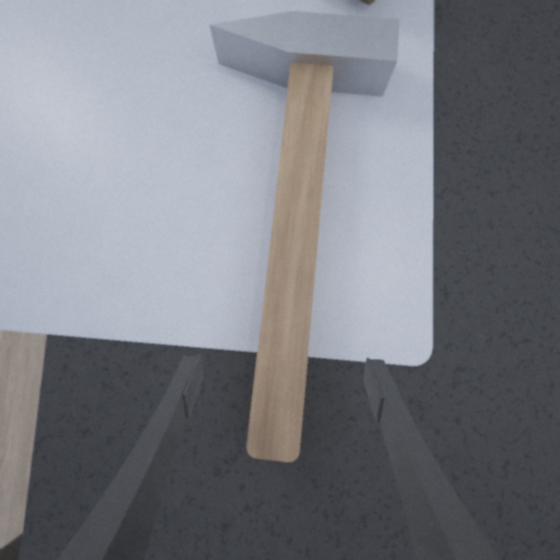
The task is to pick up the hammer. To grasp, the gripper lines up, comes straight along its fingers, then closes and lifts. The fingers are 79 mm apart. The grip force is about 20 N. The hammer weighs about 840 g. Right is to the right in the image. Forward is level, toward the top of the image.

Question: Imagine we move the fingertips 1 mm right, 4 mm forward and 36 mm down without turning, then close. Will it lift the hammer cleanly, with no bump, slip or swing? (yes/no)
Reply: no

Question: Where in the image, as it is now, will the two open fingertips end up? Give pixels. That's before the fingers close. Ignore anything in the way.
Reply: (218, 354) and (350, 357)

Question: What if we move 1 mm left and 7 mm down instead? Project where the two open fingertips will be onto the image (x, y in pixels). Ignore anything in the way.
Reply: (203, 364) and (358, 367)

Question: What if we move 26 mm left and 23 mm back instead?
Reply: (146, 414) and (312, 418)

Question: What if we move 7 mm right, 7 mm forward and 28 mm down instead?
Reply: (226, 350) and (363, 352)
